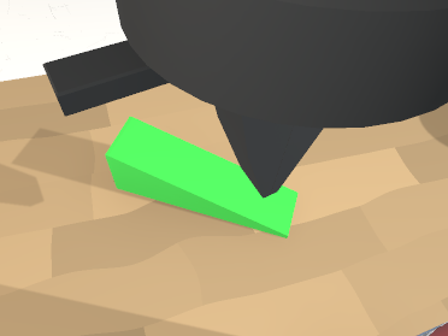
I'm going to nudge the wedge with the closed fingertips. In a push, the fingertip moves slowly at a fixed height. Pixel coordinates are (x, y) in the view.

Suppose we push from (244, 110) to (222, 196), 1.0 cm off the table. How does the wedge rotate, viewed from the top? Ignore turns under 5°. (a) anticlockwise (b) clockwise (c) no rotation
b
